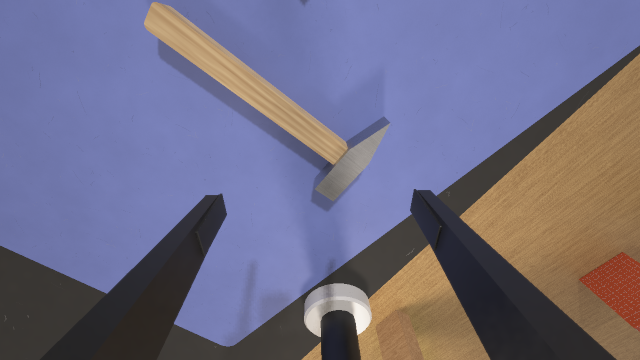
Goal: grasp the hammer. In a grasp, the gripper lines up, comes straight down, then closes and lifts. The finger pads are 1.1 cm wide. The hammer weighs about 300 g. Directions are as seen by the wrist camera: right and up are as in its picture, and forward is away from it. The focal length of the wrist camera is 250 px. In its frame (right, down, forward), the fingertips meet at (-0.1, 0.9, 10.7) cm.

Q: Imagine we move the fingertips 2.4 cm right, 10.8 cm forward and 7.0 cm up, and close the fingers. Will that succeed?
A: No

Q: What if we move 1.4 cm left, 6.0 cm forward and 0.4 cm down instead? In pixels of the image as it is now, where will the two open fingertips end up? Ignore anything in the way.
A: (238, 201) and (358, 198)

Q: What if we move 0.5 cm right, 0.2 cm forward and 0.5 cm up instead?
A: (239, 193) and (422, 188)

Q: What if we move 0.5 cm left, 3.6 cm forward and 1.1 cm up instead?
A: (240, 178) and (379, 175)

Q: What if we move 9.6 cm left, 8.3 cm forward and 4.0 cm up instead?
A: (140, 141) and (245, 139)
